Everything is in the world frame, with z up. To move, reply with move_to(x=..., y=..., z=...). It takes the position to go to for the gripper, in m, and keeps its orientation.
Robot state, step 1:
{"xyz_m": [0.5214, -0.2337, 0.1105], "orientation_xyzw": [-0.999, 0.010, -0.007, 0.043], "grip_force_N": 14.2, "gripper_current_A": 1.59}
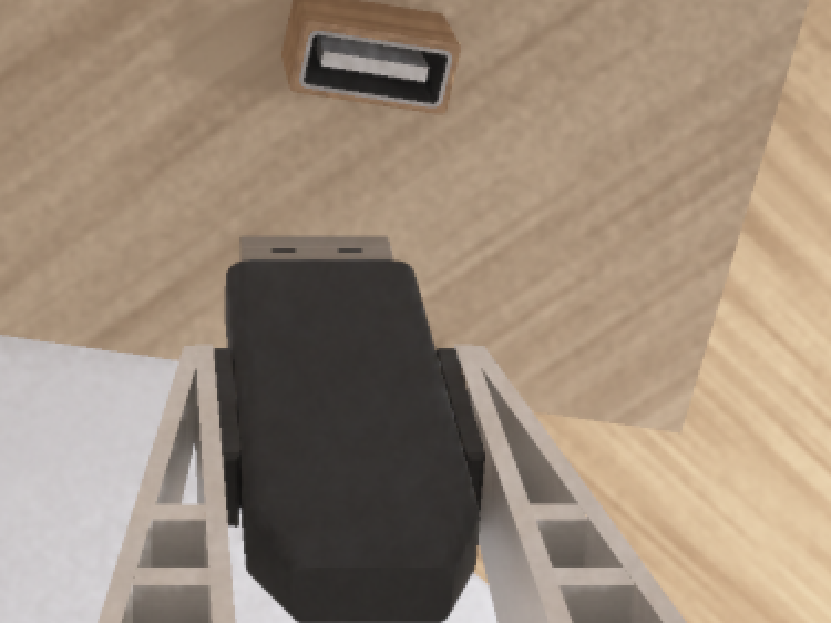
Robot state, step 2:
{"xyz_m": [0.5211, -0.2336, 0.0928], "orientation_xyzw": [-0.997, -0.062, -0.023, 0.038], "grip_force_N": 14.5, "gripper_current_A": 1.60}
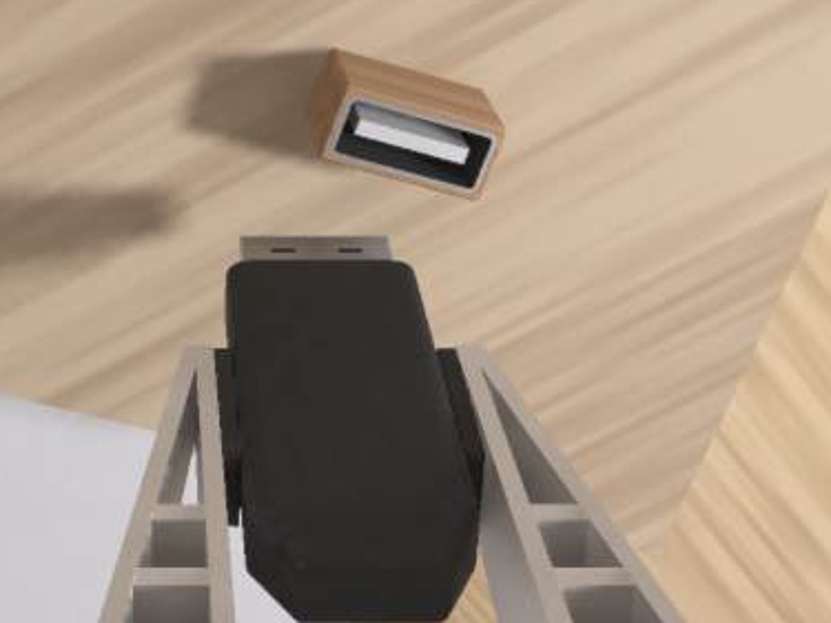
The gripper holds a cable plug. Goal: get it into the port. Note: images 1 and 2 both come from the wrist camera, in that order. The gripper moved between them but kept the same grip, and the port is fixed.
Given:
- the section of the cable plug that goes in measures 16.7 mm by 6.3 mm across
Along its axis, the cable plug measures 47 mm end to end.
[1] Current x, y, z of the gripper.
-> [0.5211, -0.2336, 0.0928]
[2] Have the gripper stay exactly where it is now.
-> move_to(x=0.5211, y=-0.2336, z=0.0928)
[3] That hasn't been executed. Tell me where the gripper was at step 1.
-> [0.5214, -0.2337, 0.1105]
